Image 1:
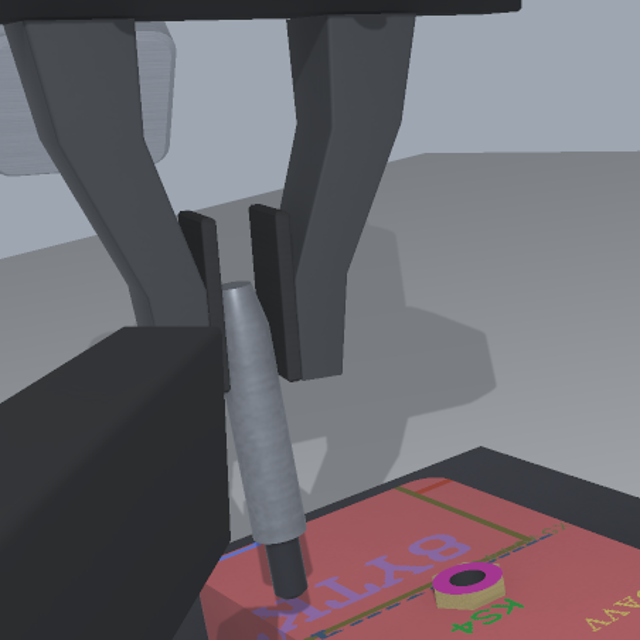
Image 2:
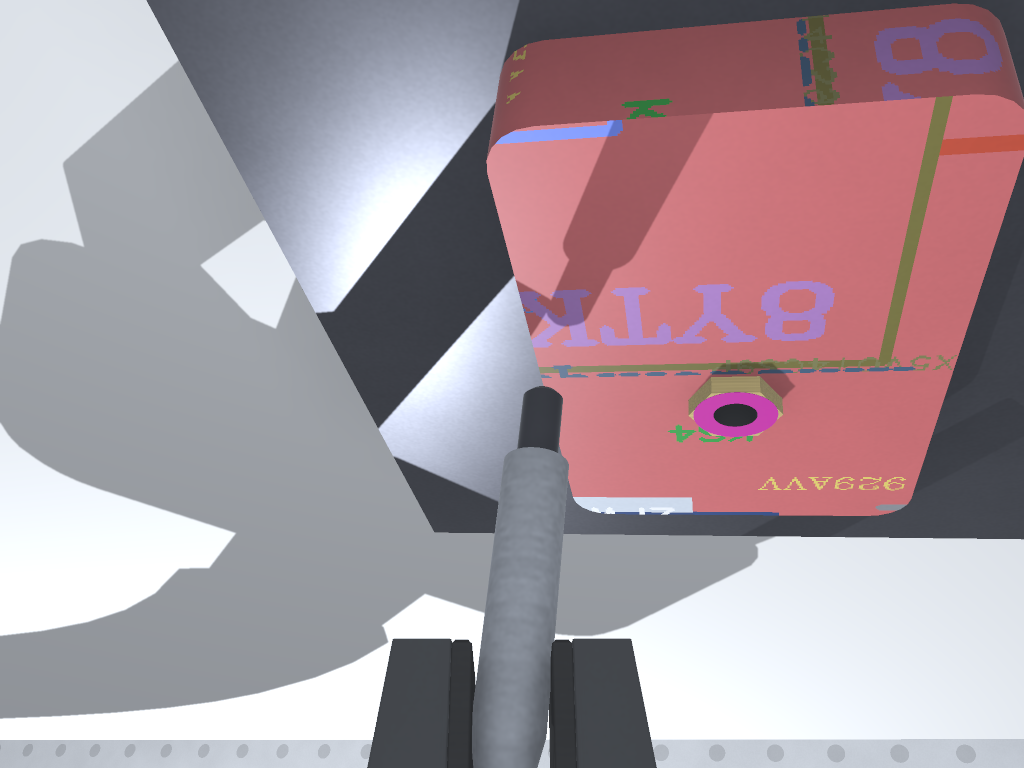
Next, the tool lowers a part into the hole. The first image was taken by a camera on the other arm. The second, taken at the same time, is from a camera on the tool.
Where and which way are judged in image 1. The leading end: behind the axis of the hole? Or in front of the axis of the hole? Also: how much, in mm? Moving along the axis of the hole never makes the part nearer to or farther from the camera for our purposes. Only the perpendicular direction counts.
1.2 mm in front
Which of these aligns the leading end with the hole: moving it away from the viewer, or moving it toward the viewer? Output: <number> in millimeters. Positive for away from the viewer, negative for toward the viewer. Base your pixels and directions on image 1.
+1.2
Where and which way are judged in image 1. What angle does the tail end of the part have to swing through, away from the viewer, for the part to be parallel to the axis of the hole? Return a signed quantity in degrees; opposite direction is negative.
+0.5
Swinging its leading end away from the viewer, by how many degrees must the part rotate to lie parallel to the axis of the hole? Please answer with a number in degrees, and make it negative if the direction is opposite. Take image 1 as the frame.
-0.5
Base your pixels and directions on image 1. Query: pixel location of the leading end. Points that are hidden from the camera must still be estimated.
(292, 593)
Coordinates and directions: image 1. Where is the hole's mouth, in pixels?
(467, 578)
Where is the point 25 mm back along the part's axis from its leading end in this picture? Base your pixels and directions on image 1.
(264, 452)
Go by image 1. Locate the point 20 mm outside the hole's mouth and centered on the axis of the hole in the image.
(451, 468)
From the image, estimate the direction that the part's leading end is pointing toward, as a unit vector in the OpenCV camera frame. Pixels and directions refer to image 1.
[0.12, 0.96, 0.25]
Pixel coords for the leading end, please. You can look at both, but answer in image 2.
(543, 393)
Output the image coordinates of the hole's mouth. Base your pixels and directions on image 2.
(735, 415)
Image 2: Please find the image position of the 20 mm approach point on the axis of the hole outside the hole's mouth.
(739, 541)
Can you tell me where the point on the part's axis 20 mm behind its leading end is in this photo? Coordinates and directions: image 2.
(529, 525)
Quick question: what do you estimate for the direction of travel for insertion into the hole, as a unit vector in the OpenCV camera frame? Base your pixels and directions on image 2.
[0.10, -0.83, 0.55]
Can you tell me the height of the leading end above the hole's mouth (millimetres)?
4.1
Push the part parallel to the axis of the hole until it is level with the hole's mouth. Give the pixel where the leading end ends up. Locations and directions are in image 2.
(545, 369)
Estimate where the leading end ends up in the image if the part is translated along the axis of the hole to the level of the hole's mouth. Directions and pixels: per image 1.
(296, 616)
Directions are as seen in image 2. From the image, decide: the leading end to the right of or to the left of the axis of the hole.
left
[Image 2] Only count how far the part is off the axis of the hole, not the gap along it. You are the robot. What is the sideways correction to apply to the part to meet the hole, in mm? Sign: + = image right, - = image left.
+26.9 mm
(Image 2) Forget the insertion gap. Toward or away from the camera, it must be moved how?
Away from the camera
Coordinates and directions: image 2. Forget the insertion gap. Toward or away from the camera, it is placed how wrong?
Too much toward the camera
